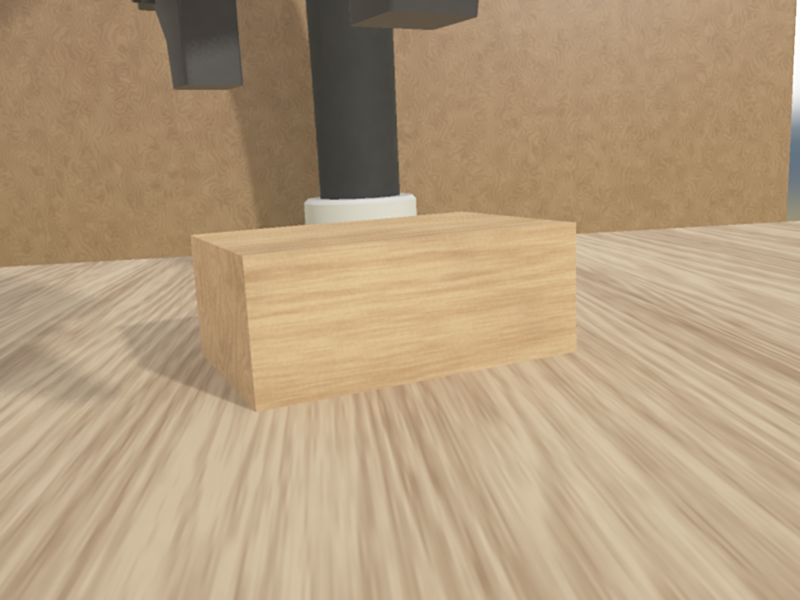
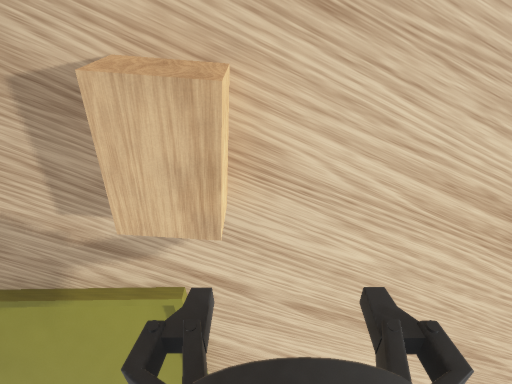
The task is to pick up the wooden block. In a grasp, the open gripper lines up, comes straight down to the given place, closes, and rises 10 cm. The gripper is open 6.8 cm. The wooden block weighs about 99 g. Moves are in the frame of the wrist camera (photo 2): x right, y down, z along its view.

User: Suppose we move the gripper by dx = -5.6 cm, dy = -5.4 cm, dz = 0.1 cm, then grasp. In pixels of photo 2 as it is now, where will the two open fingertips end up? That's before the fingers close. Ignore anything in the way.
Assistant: (93, 179) and (238, 177)

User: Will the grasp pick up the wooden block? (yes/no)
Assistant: no
